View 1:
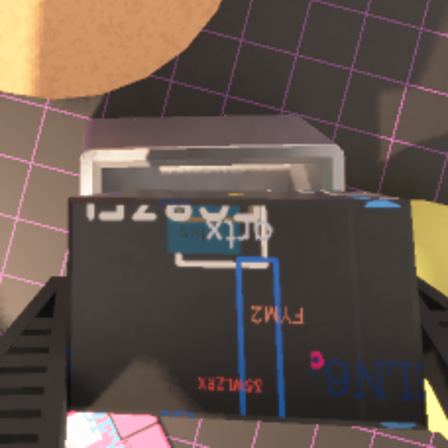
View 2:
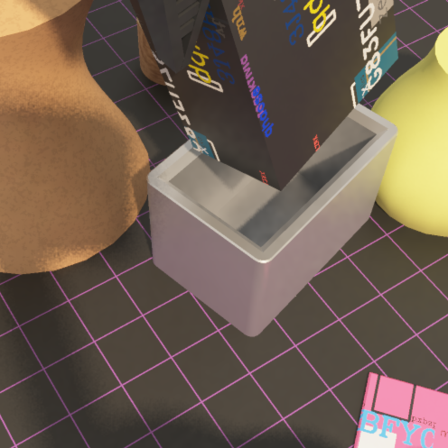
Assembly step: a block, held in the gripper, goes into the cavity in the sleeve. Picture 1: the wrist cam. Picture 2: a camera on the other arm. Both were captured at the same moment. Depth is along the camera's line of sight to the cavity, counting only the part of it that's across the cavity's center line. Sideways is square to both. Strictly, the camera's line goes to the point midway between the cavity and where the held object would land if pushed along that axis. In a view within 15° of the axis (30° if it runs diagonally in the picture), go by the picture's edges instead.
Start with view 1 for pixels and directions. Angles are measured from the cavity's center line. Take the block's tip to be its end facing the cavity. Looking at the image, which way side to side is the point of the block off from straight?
Right

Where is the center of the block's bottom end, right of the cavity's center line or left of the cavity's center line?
right

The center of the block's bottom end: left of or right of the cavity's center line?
right

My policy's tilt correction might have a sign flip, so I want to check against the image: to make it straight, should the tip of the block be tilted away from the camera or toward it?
The tip should be tilted toward the camera.

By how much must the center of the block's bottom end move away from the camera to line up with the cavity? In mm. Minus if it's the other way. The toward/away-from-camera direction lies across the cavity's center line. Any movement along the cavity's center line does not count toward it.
-2.6
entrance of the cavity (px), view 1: (213, 236)
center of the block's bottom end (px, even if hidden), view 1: (245, 260)
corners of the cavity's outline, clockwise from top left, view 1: (100, 169), (323, 165), (326, 303), (103, 307)
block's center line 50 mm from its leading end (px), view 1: (239, 294)
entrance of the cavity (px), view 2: (276, 152)
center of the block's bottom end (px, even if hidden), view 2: (296, 106)
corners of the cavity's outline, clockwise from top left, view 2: (168, 176), (288, 75), (378, 129), (261, 242)
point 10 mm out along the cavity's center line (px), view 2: (279, 125)
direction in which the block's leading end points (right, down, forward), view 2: [0.27, 0.54, 0.79]
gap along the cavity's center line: 13.7 mm
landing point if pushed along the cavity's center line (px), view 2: (289, 143)
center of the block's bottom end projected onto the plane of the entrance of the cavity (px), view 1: (235, 239)

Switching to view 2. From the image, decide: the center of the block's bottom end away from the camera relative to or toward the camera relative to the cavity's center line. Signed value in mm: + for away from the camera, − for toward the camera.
3.8

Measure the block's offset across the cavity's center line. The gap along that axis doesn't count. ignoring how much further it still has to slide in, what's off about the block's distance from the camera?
it's too far
